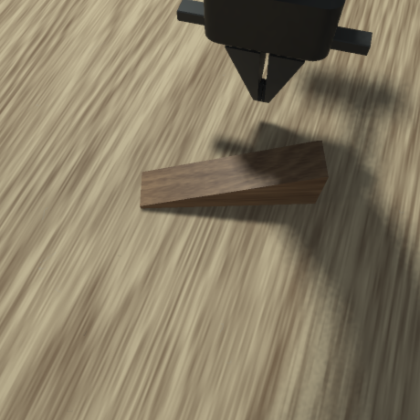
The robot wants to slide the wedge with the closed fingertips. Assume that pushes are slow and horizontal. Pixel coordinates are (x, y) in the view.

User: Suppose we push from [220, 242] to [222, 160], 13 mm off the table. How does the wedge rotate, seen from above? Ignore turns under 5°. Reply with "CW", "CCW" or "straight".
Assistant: CW
